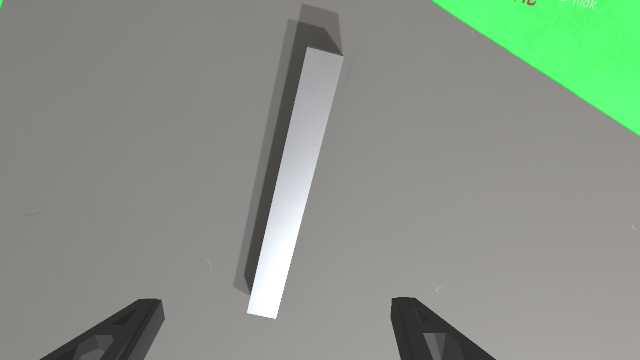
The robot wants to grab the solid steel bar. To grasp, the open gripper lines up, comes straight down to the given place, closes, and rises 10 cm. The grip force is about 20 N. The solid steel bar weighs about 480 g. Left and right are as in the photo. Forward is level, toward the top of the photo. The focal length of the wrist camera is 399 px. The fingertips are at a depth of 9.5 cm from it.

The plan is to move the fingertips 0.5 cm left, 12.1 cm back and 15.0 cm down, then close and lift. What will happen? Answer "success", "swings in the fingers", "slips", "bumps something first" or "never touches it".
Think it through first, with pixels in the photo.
Open fingertips: [258, 306] and [336, 306]
Their height above the table: 0.9 cm
Way in: a finger hits the solid steel bar at [256, 314].
Answer: bumps something first

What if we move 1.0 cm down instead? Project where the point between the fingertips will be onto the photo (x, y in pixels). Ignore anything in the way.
[281, 281]

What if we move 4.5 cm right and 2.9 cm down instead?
[434, 244]

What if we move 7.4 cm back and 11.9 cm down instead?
[302, 275]

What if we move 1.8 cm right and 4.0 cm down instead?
[344, 228]
